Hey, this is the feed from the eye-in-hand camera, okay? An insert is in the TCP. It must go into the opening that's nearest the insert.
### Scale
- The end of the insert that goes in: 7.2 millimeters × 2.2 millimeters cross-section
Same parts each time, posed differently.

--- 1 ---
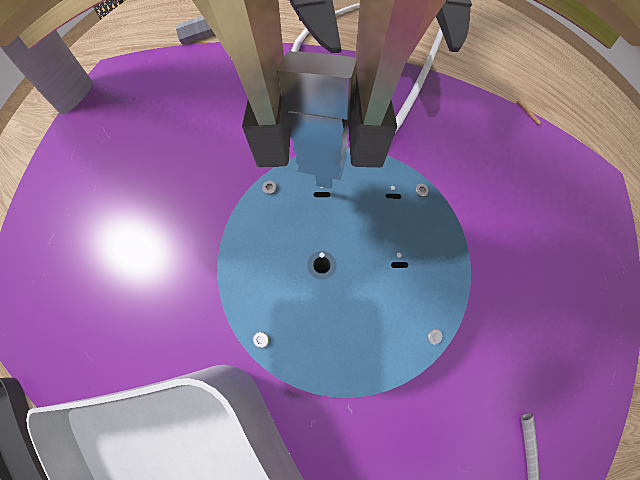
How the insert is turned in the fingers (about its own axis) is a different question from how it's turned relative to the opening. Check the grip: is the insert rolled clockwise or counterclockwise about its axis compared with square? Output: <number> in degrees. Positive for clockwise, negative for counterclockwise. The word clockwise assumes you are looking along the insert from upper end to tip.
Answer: 14
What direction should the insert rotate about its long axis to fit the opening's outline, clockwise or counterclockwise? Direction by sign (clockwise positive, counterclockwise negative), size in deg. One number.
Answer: -14
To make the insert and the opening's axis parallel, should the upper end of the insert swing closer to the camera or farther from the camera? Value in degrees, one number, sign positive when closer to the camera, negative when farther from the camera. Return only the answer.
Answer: 0
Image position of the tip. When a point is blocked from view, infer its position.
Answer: [323, 185]
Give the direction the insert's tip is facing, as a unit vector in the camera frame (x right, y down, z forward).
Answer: [0.06, 0.29, 0.95]
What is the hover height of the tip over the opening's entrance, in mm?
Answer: 6.3 mm

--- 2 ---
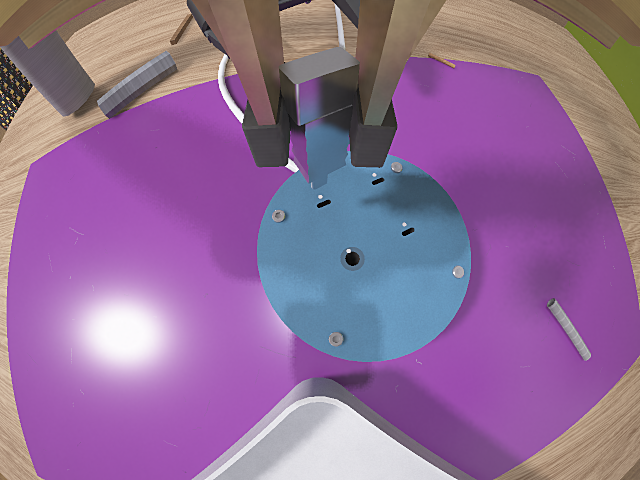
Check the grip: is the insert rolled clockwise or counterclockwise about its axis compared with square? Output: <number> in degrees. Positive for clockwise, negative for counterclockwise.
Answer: -31
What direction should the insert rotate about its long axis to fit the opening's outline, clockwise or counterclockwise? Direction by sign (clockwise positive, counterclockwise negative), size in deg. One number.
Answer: 5
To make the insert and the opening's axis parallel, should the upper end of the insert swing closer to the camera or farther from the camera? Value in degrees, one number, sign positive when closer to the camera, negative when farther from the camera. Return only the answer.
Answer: 0
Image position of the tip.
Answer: [319, 184]
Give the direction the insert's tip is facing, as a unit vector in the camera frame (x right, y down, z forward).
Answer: [0.02, 0.29, 0.96]
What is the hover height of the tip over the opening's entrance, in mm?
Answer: 23.9 mm

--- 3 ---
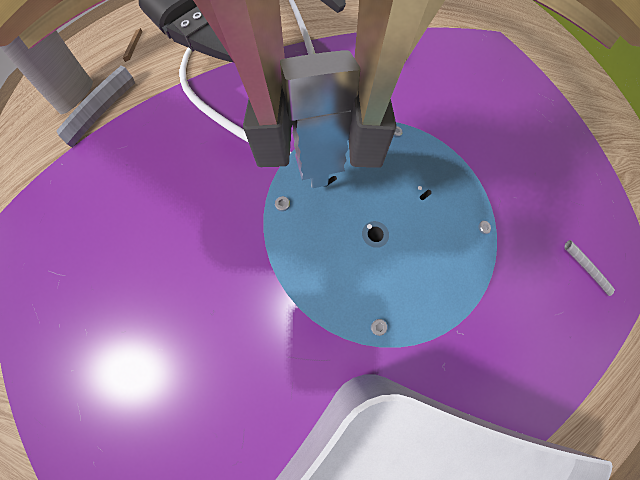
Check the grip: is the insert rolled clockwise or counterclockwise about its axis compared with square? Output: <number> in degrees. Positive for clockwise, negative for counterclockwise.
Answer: -15
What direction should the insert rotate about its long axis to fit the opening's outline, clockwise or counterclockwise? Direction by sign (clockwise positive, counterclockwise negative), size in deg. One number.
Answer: -23
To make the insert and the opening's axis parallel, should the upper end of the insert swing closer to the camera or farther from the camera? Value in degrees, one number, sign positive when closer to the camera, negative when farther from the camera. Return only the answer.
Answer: 0
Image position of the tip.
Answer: [319, 184]
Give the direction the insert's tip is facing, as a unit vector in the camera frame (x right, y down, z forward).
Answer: [0.02, 0.29, 0.96]
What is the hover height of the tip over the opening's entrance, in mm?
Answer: 6.0 mm

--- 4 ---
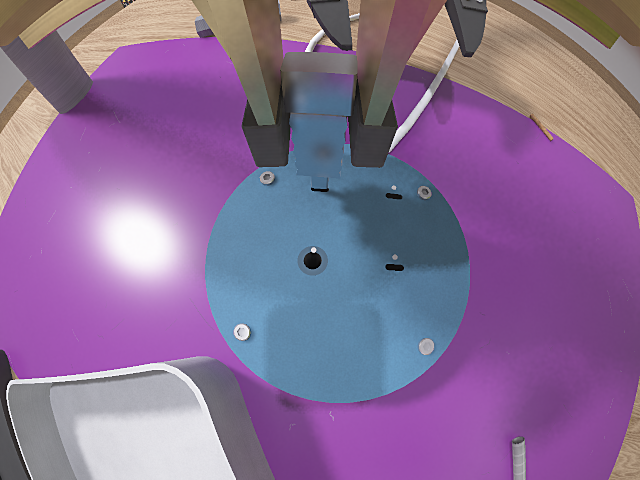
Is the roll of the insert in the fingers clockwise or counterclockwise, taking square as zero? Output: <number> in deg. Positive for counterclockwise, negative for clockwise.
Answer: -5
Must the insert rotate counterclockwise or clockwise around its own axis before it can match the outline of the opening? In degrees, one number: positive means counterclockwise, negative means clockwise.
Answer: 0
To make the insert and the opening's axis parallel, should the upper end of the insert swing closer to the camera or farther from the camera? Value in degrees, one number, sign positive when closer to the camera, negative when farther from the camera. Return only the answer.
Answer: 0
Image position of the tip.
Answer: [319, 186]
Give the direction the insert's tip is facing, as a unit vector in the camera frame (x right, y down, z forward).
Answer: [0.02, 0.31, 0.95]
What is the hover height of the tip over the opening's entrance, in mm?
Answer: 2.3 mm

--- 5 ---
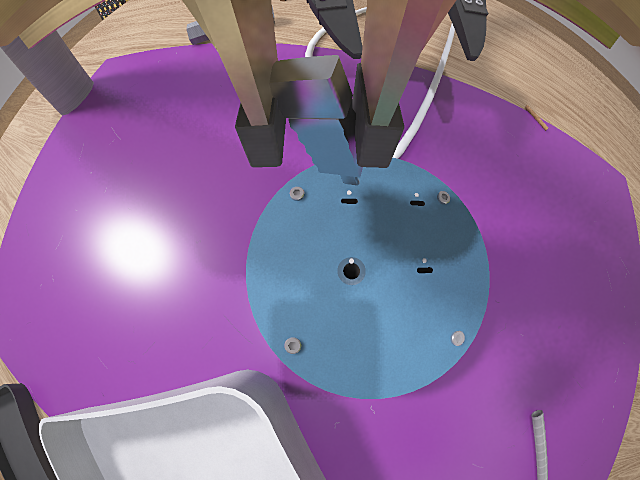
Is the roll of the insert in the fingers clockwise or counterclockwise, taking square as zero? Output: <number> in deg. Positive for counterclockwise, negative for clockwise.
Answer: -16
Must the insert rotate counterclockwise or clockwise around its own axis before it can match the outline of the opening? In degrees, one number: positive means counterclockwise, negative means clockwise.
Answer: 16
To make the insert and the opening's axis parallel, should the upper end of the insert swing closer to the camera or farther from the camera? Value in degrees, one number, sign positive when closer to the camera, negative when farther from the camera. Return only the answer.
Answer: -5
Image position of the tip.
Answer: [351, 182]
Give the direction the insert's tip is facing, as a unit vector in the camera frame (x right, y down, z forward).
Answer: [0.31, 0.26, 0.91]
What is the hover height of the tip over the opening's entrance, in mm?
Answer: 10.0 mm

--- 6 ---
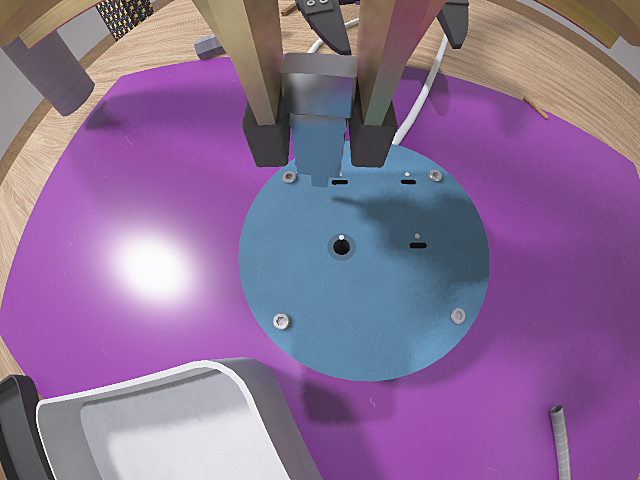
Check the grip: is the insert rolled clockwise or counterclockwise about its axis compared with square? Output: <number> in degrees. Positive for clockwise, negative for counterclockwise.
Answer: 6
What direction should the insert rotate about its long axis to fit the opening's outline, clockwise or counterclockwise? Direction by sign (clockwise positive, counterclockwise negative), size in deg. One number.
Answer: -6
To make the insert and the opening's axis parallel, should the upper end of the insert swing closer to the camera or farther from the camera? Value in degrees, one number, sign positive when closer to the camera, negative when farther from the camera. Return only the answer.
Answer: -5
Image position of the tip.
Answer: [319, 184]
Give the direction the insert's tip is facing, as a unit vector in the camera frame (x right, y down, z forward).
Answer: [0.02, 0.29, 0.96]
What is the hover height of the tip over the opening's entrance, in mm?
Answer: 8.3 mm

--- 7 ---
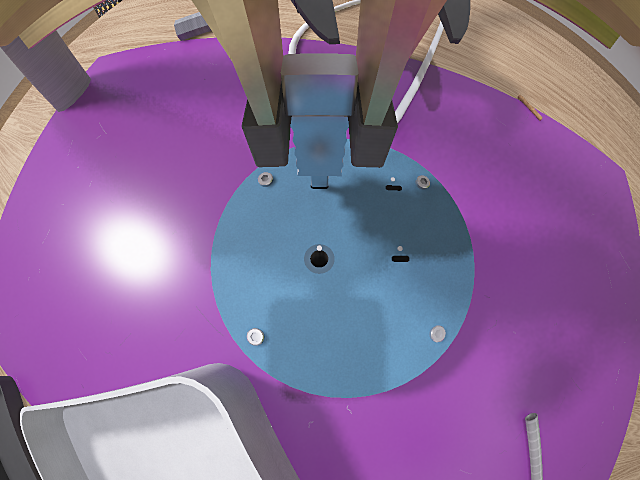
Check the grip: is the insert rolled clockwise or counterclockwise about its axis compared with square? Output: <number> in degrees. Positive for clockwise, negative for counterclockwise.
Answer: 0
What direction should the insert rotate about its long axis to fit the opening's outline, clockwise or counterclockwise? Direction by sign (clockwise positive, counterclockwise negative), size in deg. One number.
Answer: 0
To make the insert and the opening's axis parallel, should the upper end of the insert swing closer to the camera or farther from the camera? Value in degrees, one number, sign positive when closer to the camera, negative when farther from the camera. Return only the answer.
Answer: 0
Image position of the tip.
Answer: [319, 184]
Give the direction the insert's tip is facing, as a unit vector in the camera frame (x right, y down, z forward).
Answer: [0.02, 0.29, 0.96]
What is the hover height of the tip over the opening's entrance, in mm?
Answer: 1.2 mm

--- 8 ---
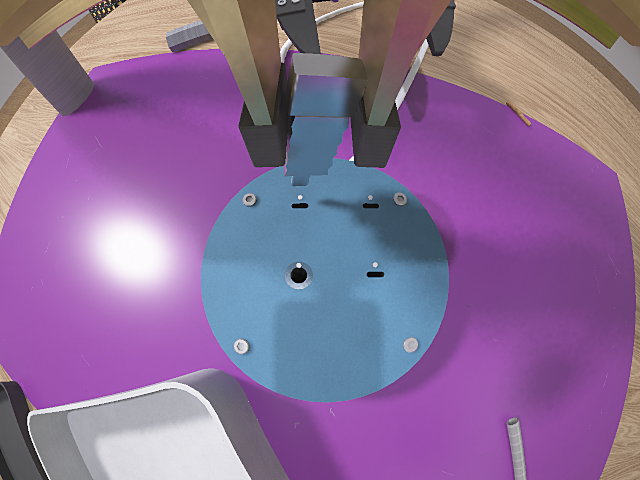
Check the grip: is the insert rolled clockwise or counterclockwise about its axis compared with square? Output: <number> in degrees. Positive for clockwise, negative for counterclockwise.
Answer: -8
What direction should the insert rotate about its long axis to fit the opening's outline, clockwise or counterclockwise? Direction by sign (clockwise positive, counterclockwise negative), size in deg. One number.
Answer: 7
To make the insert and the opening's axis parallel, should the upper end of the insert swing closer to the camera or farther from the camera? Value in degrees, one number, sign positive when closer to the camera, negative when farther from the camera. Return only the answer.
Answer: -2
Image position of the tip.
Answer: [299, 183]
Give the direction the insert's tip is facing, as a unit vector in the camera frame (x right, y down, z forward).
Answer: [-0.17, 0.28, 0.95]
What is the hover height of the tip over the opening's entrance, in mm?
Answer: 11.3 mm
